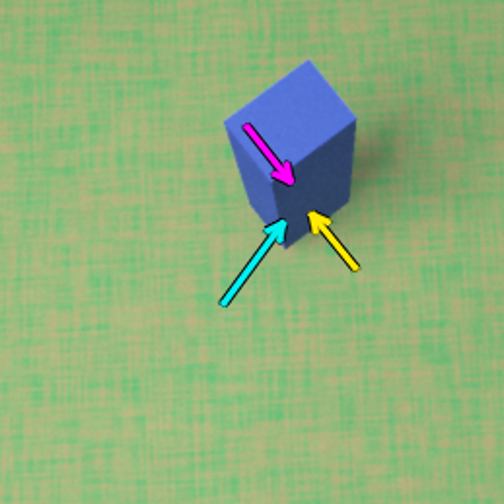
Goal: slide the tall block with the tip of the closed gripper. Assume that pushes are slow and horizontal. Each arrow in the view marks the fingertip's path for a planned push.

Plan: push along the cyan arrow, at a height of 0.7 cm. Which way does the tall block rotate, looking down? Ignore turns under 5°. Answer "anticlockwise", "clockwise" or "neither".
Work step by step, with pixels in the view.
The push goes from [223, 303] to [282, 223].
In the view, it goes mostly up.
The center of mass is at [295, 167]. Projected to the push's height, it's at [299, 199].
The push's line passes through the center of mass.
Pushing up, through the center of mass, slides it with almost no turn.
Answer: neither
